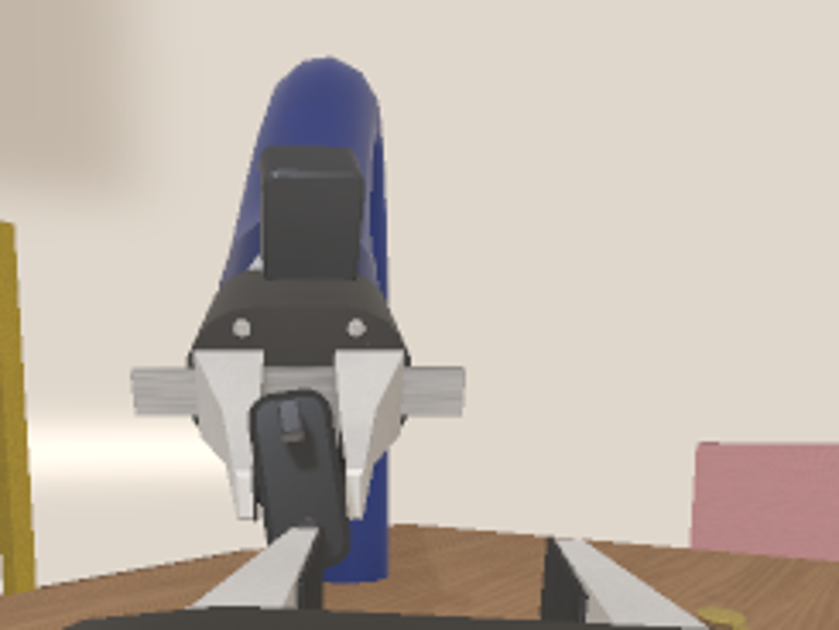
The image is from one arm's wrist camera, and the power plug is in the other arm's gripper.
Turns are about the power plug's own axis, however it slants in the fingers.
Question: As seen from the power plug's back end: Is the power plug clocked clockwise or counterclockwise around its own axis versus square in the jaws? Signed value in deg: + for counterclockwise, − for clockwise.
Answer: -8
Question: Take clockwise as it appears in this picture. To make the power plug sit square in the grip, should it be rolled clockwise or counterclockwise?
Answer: Clockwise
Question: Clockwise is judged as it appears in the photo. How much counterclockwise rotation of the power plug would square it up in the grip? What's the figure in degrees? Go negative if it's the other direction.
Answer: -8
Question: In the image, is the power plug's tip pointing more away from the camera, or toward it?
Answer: Toward
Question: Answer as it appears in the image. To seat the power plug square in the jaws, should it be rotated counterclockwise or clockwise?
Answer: Clockwise
